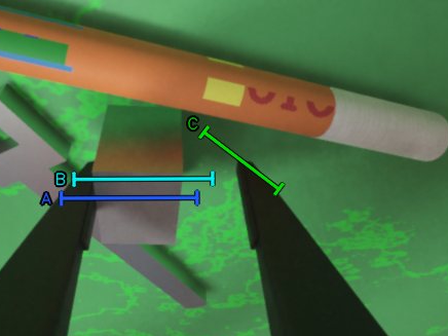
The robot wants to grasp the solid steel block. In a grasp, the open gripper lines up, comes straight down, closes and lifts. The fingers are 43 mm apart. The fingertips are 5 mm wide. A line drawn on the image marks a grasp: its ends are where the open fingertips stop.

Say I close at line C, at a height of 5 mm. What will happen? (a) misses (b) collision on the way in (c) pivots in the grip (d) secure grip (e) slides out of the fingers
b
